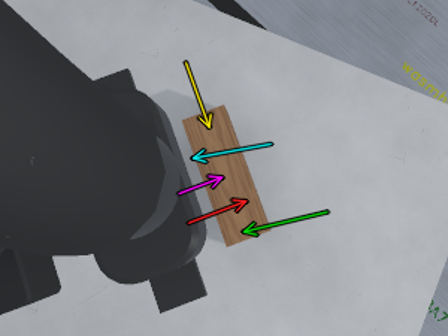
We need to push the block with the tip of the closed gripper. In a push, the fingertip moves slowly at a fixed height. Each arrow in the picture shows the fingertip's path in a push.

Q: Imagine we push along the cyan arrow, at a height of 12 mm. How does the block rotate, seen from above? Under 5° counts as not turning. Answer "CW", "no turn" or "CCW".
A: CCW
